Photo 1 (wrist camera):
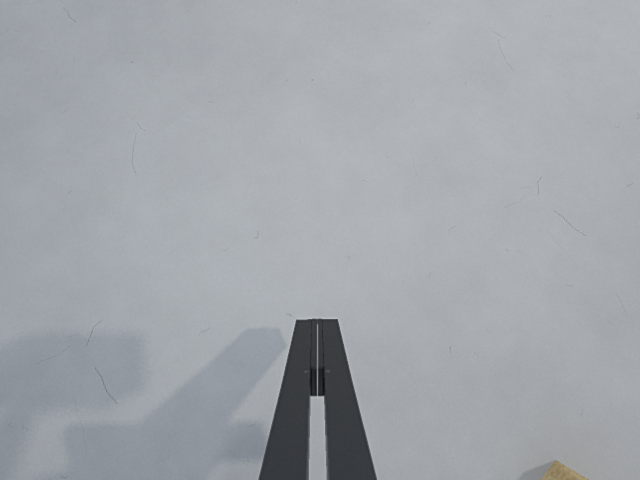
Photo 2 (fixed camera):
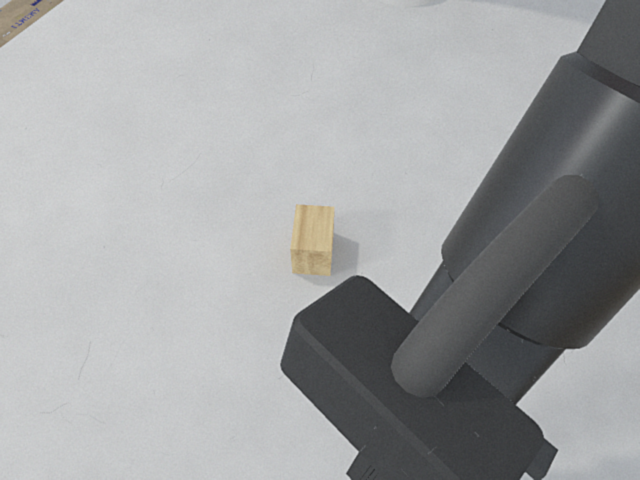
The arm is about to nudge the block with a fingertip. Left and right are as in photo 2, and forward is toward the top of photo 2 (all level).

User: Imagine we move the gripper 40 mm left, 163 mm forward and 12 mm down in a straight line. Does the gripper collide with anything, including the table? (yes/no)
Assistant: yes
